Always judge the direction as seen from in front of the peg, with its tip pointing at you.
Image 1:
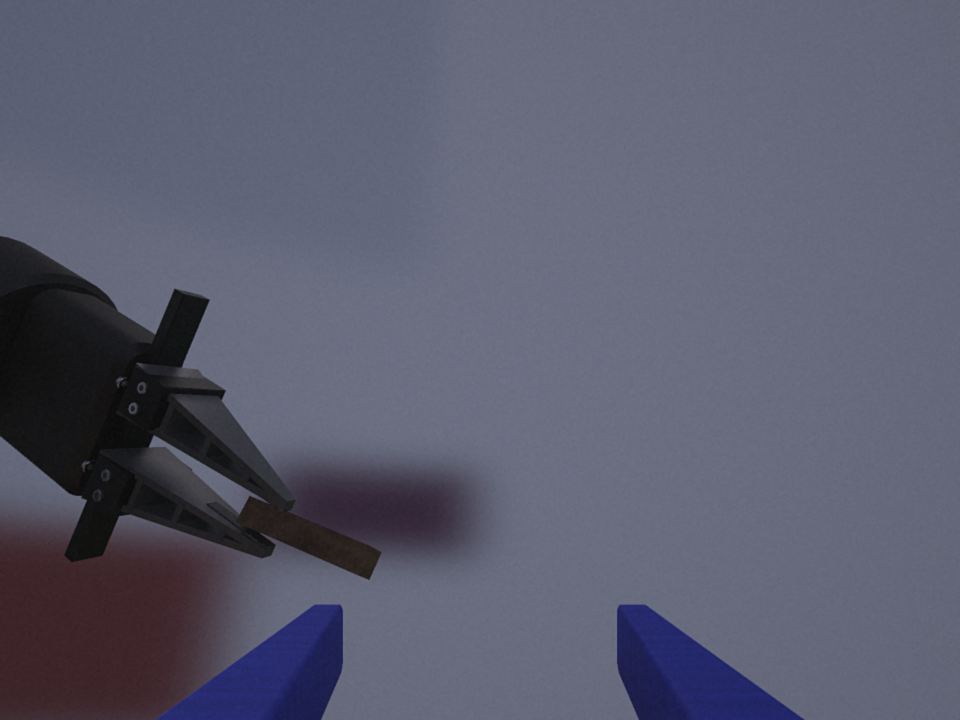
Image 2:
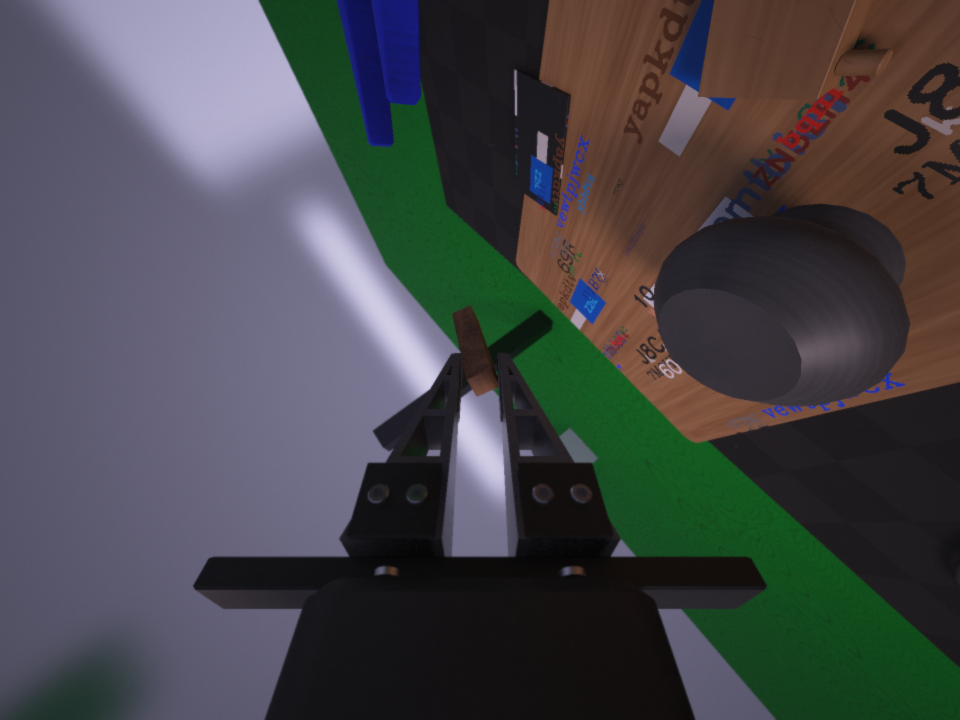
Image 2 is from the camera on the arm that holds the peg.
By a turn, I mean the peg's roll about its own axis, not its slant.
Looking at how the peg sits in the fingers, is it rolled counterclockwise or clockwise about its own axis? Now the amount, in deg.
23° clockwise
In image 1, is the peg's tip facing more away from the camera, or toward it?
toward
